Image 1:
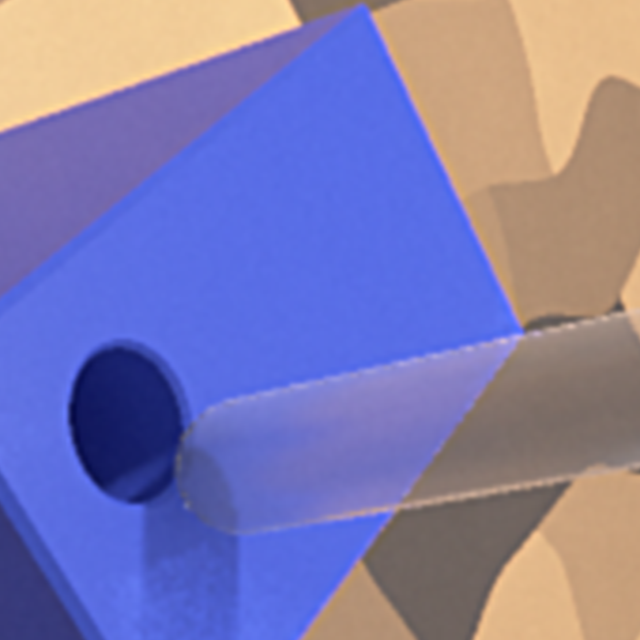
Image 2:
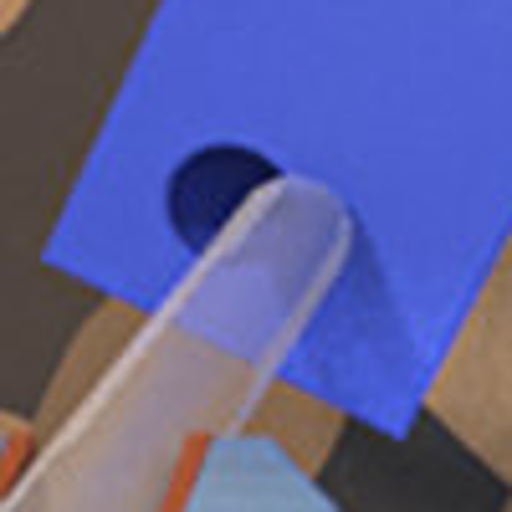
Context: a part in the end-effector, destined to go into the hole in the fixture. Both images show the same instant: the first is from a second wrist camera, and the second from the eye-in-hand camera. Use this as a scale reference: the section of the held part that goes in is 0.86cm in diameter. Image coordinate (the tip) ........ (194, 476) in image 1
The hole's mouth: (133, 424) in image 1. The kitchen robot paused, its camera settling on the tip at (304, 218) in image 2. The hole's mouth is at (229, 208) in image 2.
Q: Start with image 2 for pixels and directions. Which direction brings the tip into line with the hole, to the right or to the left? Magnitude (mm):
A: 6 mm left

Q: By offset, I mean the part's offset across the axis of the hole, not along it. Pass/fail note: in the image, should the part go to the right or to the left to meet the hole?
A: To the left

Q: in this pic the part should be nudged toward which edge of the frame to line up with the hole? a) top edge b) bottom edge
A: a
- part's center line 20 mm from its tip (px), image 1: (446, 426)
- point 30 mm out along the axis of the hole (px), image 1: (534, 336)
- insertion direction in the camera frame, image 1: [-0.84, 0.18, 0.51]
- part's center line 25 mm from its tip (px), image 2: (236, 315)
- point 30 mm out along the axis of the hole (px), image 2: (131, 328)
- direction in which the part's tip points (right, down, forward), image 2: [0.00, -0.32, 0.95]
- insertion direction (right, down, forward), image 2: [0.00, -0.32, 0.95]
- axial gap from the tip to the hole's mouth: 0 mm
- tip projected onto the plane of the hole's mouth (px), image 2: (305, 218)
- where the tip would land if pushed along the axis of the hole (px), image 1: (193, 476)

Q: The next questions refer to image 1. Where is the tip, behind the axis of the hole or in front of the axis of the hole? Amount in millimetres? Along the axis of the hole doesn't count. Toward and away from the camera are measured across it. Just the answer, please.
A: 4 mm behind
